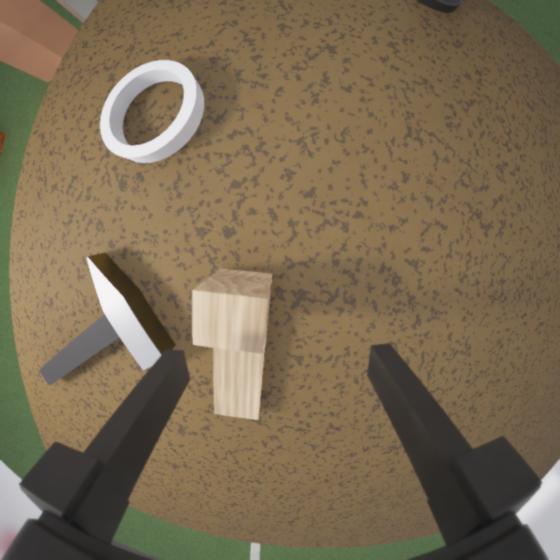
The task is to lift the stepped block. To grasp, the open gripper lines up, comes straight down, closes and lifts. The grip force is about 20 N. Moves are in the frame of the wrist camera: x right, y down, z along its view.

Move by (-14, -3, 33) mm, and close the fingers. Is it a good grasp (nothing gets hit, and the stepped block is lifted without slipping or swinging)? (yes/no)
yes

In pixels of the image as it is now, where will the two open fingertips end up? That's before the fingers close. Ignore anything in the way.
(185, 343) and (332, 341)

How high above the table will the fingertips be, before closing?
62 mm
